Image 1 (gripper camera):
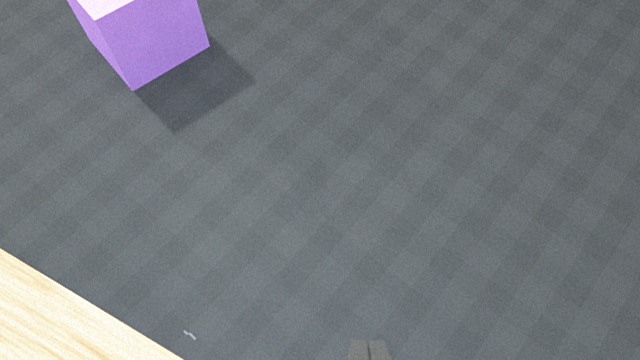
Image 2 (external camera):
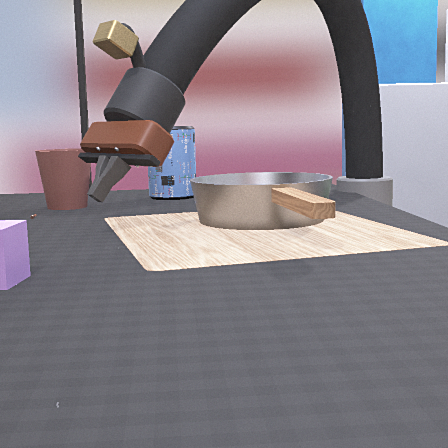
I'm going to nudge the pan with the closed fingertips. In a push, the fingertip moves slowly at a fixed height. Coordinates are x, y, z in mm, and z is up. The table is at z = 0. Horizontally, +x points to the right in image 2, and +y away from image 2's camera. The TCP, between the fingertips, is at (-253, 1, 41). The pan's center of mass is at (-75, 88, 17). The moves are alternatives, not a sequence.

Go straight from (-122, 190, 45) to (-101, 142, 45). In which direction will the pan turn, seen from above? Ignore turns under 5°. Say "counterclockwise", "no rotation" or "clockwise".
no rotation

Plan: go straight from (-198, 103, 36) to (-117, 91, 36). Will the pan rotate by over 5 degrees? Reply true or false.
false

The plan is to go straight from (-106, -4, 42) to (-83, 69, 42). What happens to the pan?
It slides along with almost no turn.
